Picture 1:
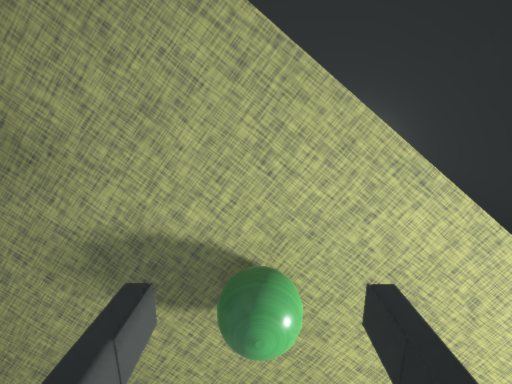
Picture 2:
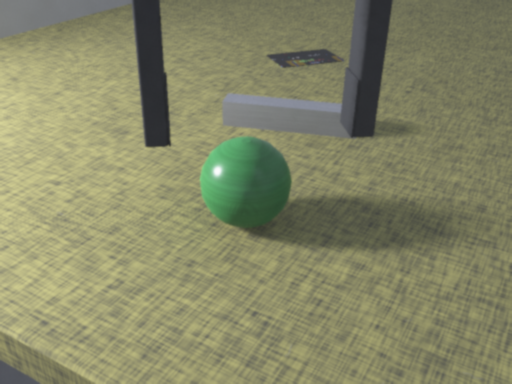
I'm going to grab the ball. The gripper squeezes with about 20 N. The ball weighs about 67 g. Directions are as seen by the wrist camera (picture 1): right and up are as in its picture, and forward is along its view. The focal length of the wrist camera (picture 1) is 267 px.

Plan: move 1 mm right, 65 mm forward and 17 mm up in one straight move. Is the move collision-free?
Yes
